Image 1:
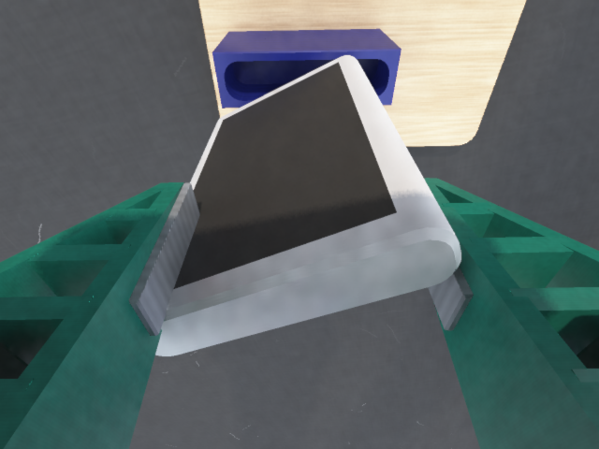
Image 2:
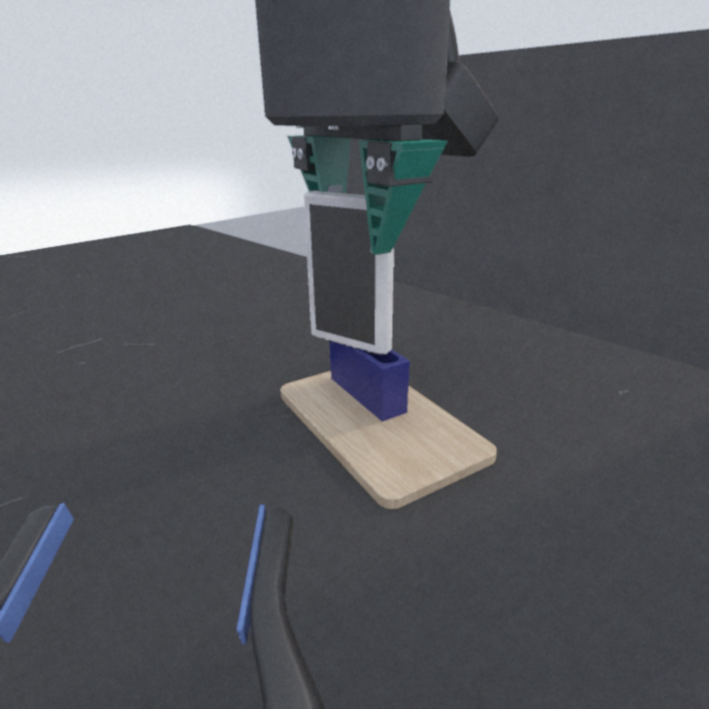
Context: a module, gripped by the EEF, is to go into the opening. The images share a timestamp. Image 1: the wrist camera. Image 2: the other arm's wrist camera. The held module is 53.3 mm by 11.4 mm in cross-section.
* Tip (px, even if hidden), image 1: (285, 102)
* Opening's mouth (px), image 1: (306, 80)
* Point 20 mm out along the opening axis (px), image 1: (308, 102)
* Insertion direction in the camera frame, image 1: [-0.01, -0.66, 0.75]
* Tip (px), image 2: (350, 341)
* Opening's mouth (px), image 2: (366, 344)
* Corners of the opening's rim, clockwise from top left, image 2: (334, 331), (351, 327), (402, 359), (384, 365)
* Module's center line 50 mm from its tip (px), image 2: (348, 258)
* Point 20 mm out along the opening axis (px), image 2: (366, 312)
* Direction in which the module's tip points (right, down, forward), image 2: [0.01, 0.90, 0.44]
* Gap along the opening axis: 0.0008 m
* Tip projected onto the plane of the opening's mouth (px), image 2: (350, 343)
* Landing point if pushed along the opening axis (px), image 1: (286, 102)
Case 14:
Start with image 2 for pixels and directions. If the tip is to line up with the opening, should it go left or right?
Right
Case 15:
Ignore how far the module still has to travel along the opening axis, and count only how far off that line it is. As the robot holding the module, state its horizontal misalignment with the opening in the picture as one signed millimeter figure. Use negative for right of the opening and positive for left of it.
+9.6 mm
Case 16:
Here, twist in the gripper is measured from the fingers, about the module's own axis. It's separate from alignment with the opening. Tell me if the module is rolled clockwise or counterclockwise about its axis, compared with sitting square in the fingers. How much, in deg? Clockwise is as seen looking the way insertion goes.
Counterclockwise, 25°
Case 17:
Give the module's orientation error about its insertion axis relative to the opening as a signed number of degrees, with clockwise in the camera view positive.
-25°
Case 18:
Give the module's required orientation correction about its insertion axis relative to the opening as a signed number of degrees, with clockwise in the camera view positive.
25°
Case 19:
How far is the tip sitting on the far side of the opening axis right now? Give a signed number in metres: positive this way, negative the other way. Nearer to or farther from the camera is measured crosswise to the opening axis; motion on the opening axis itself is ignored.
+0.0025
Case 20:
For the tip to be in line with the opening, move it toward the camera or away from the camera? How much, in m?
Toward, 0.0025 m
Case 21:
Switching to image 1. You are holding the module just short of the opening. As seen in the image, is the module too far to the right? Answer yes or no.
No
